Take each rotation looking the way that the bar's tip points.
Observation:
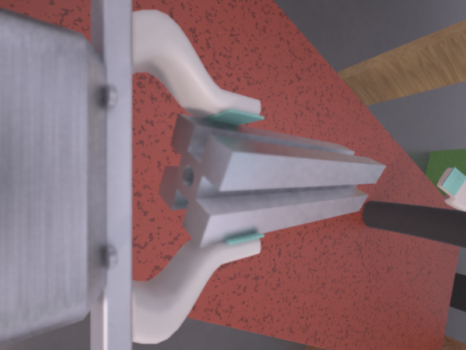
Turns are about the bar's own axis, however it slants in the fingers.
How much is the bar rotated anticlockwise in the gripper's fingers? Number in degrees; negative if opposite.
-28.6
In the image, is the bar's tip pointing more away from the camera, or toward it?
Away
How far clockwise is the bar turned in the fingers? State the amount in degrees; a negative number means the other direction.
28.6
